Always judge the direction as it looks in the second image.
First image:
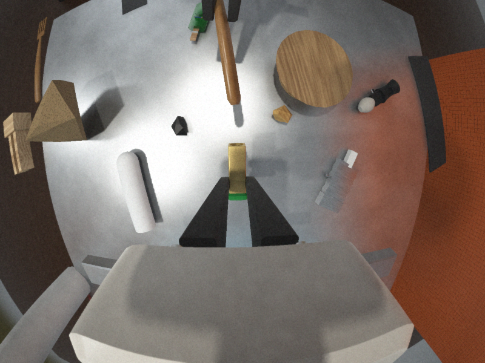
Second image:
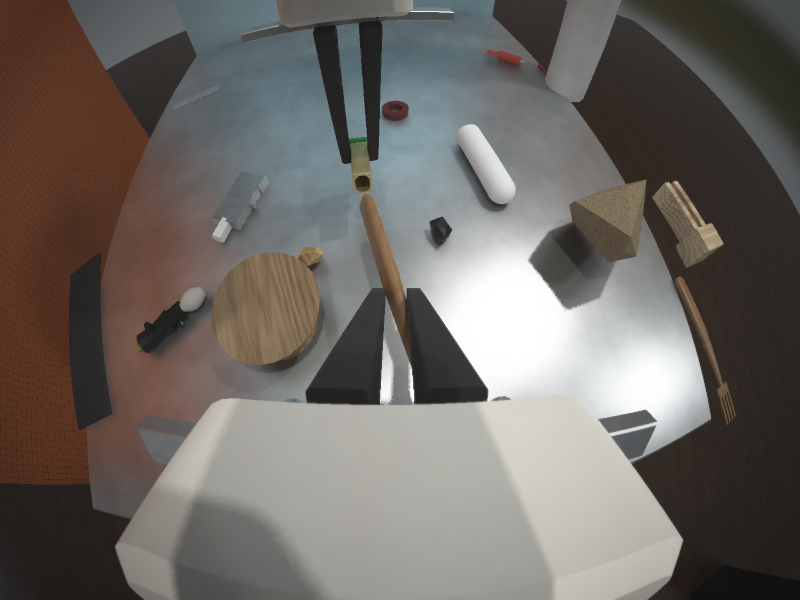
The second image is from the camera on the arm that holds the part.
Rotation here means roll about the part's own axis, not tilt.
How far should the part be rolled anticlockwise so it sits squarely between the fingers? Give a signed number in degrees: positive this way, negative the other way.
25
